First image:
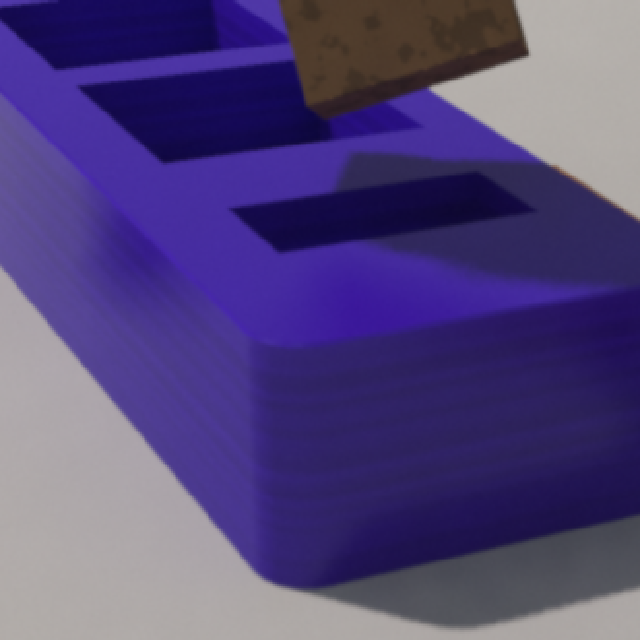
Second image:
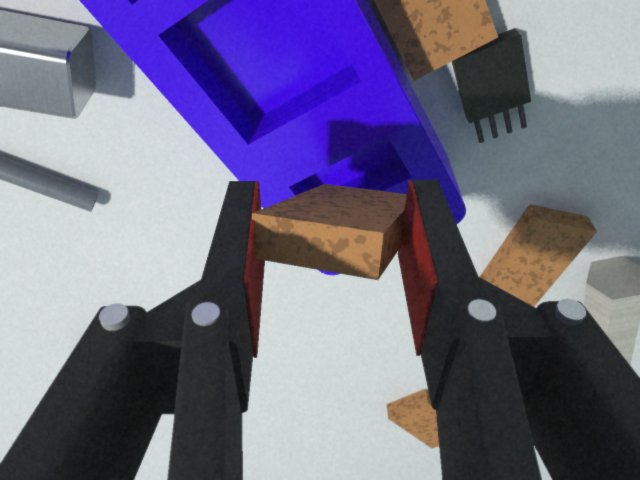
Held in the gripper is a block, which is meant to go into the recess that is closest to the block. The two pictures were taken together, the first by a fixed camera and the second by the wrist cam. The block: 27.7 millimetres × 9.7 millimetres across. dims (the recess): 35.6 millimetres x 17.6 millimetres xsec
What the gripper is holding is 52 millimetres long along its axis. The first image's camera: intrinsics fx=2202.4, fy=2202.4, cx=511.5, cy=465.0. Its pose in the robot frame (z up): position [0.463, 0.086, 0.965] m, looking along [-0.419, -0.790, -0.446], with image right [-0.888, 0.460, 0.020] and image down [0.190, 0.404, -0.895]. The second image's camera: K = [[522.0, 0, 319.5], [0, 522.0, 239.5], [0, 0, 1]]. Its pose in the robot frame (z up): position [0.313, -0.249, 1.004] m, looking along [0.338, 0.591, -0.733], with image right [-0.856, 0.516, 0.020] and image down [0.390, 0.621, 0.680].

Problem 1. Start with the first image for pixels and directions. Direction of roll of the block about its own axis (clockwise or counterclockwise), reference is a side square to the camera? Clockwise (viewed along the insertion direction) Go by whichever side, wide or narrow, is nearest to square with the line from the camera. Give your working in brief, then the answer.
Across its tip, its midline runs from x=316, y=113 to x=525, y=47
Square to the camera, that would run from x=313, y=110 to x=526, y=50
So it's rolled about 7° clockwise
Final answer: Clockwise
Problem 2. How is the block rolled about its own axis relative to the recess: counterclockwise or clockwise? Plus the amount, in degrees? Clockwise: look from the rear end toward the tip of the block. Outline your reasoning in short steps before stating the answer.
Across its tip, its midline runs from x=316, y=113 to x=525, y=47
Matched to the recess, that would run from x=318, y=97 to x=517, y=65
So it's rolled about 32° clockwise
Final answer: Clockwise, 32°
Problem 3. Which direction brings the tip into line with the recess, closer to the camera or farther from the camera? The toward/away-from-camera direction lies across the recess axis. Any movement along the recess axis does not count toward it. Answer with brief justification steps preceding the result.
The first image: tip at x=420, y=80, recess at x=383, y=210
The second image: tip at x=368, y=205, recess at x=349, y=182
Let g be the gap along the axis, d the offset away from the first image's camera, and s the offset to the right in the first image
s ≈ 4.7 mm
In the first image it looks 16.1 mm out along the axis: 0.94 g + 0.34 d = 16.1
In the second image it looks 7.5 mm out along the axis: 0.6 g - 0.8 d + 0.01 s = 7.5
Solving: g = 16.1 mm, d = 2.8 mm
Final answer: Closer
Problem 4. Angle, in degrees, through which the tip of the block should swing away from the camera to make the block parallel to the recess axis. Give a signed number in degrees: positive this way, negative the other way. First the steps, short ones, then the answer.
If it were straight, the block would be seen about 73° from end-on
It's seen about 104° from end-on
Its rear end leans 104 - 73 = 31° farther from the camera, so its tip points closer to the camera
Final answer: 31
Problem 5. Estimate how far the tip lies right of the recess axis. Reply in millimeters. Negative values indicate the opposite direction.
4.7
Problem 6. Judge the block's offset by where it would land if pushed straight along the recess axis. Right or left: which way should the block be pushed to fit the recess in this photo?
It should be pushed to the left.
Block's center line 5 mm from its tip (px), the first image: x=409, y=43
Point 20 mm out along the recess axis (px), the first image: x=382, y=56
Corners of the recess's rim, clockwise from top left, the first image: x=227, y=208, x=477, y=170, x=539, y=211, x=279, y=253
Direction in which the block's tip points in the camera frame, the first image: [0.27, 0.96, -0.07]
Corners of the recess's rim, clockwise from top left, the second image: x=288, y=187, x=387, y=136, x=411, y=177, x=316, y=222
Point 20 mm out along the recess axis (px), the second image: x=354, y=223
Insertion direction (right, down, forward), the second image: [-0.02, -0.68, 0.73]
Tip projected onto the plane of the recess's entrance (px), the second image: x=363, y=173
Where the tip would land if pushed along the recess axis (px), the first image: x=420, y=202
